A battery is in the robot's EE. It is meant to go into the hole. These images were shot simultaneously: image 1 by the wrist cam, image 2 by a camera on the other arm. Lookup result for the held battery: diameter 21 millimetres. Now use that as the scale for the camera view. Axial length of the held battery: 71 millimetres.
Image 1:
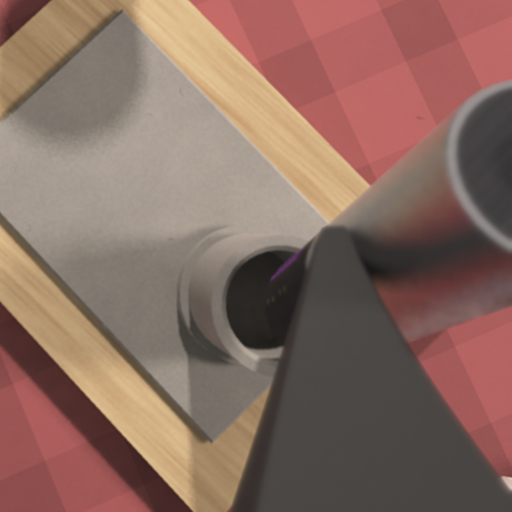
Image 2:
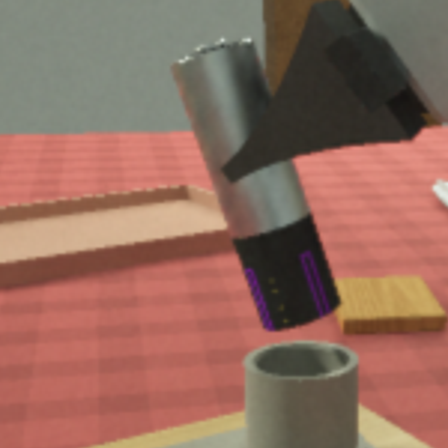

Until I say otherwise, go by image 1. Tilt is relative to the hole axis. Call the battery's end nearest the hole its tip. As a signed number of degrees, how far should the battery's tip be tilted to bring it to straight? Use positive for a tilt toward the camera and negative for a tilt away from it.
+7°
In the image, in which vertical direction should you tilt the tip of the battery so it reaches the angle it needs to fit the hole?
Up
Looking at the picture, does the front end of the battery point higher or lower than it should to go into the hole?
lower
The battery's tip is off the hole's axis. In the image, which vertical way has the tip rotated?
Down
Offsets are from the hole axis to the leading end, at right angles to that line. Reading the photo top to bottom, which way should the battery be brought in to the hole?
Toward the bottom
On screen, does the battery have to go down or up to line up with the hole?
Down
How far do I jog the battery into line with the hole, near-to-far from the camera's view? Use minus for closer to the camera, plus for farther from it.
-3 mm
